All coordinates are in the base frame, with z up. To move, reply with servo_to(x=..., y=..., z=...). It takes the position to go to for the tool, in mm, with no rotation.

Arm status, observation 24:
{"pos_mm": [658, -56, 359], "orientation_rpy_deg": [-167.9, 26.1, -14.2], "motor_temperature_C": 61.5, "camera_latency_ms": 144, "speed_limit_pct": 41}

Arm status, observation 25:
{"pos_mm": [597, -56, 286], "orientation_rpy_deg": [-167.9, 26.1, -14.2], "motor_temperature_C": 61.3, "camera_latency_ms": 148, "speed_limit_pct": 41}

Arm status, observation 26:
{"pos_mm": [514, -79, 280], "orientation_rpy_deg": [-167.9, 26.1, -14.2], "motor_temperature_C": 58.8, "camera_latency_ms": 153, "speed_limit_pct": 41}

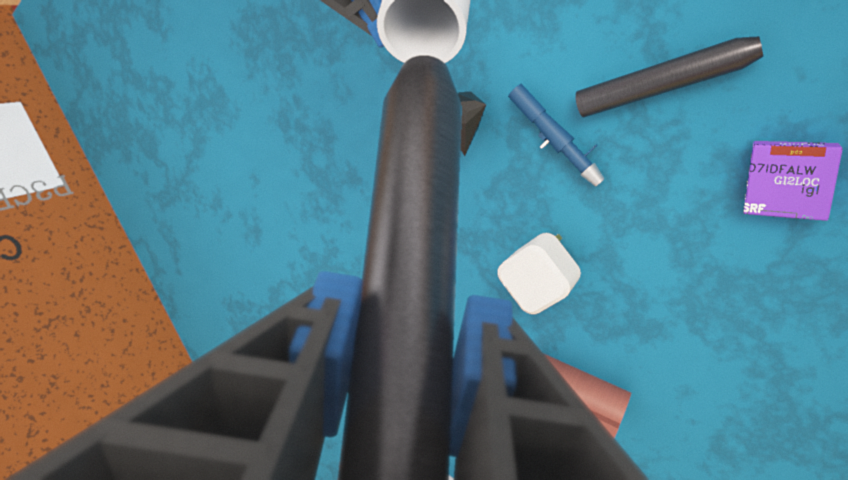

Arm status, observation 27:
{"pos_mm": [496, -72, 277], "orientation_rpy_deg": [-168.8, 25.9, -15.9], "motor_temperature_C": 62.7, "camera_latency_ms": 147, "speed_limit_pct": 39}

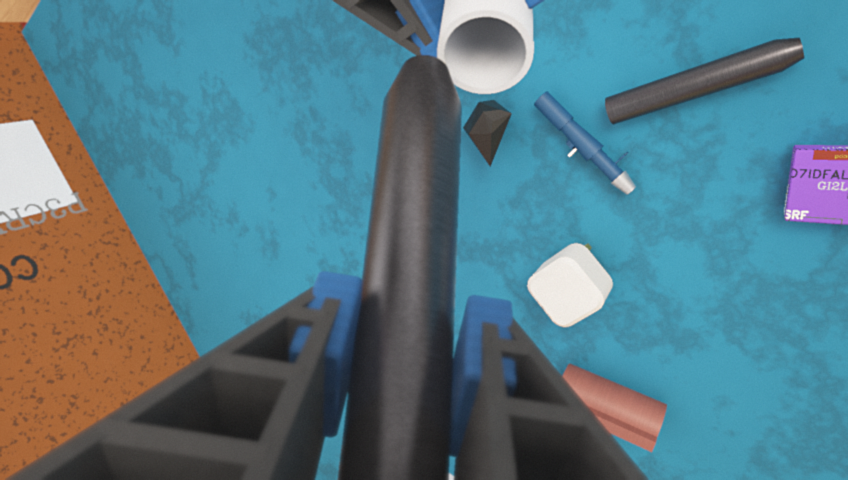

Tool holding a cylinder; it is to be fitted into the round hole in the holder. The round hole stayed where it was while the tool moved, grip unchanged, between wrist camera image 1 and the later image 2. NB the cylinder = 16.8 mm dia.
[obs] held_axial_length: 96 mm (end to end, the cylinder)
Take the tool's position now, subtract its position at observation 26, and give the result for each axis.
[-18, 7, -3]
